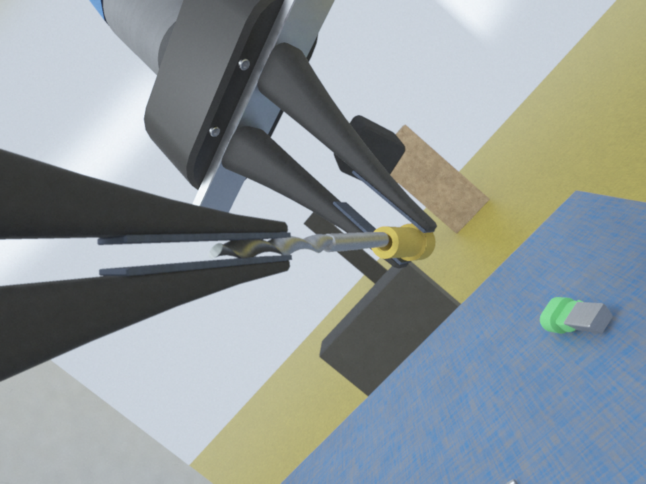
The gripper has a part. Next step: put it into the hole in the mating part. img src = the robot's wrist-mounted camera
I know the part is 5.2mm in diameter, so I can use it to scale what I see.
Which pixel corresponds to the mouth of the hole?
(384, 242)
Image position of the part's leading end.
(382, 239)
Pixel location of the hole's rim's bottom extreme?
(384, 251)
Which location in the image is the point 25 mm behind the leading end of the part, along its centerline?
(339, 242)
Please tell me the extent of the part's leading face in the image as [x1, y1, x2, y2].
[377, 233, 388, 245]
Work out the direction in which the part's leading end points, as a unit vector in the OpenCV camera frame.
[0.61, -0.04, 0.79]
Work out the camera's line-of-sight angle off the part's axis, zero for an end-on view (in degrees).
29.3
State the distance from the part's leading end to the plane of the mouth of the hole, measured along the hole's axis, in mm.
5
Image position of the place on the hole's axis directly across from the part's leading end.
(376, 242)
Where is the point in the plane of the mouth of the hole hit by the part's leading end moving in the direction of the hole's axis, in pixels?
(390, 239)
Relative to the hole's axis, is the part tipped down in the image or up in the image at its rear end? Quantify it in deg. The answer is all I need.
2.0 deg down
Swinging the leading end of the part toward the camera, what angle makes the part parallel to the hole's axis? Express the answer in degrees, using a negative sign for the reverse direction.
2.1
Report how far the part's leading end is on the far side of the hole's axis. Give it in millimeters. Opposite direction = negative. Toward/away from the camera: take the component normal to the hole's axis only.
-2
